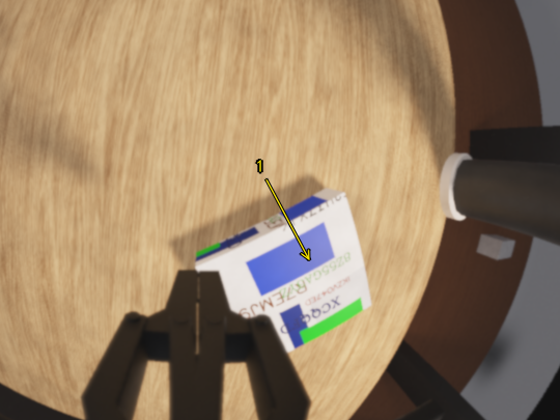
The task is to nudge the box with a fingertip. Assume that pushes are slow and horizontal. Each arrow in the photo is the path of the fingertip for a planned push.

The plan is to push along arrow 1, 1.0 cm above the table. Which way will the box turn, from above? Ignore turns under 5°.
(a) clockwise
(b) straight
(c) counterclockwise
a

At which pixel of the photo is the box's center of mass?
(293, 284)

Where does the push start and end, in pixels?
From (266, 179) to (308, 259)
